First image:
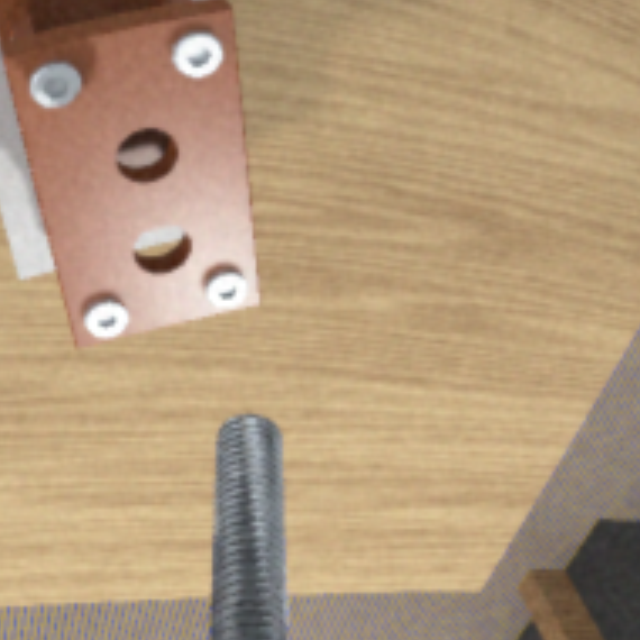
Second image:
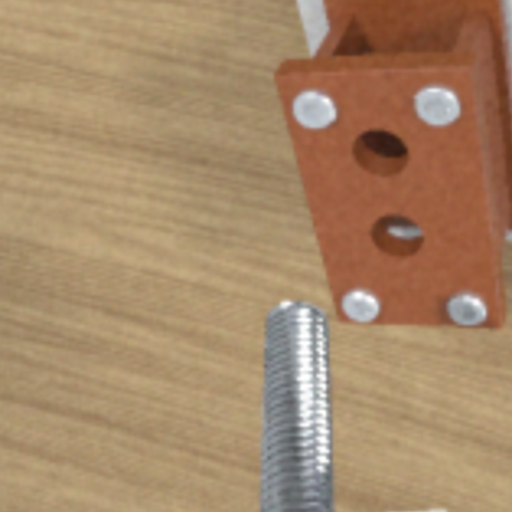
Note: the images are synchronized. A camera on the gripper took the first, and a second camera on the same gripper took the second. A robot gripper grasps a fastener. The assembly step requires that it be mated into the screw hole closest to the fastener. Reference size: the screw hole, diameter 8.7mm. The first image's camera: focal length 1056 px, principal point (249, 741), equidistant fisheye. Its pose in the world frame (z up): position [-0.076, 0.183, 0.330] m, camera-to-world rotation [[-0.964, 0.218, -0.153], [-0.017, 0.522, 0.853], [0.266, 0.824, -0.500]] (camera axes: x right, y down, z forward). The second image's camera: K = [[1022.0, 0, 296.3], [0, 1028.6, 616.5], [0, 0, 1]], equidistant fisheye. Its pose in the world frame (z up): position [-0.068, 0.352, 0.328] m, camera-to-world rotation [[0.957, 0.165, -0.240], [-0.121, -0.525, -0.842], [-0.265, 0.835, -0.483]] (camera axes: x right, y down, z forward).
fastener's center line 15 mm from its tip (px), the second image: (297, 411)

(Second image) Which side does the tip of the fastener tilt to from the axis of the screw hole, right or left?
left

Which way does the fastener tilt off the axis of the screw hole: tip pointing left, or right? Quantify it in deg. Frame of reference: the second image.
14 deg left
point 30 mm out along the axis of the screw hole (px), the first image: (213, 370)
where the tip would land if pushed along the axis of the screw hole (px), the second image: (370, 143)
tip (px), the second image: (297, 322)

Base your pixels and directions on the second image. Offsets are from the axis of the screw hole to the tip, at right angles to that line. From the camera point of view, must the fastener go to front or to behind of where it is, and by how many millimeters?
To behind, 0.9 mm
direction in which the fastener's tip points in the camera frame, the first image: [0.00, -0.85, 0.53]
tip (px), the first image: (249, 436)
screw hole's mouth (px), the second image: (380, 153)
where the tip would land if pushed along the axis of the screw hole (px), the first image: (173, 257)
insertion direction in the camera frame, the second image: [0.26, -0.83, 0.48]

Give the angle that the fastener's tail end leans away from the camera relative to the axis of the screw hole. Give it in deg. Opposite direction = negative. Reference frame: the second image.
-6
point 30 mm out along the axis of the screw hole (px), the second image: (332, 275)
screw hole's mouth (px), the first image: (162, 249)
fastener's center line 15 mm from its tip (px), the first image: (249, 527)
